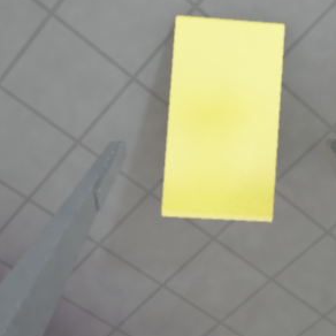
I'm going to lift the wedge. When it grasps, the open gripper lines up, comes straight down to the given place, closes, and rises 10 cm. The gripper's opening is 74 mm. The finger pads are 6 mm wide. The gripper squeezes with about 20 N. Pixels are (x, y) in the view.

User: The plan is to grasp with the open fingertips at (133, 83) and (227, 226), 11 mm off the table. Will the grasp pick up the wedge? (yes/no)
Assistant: no
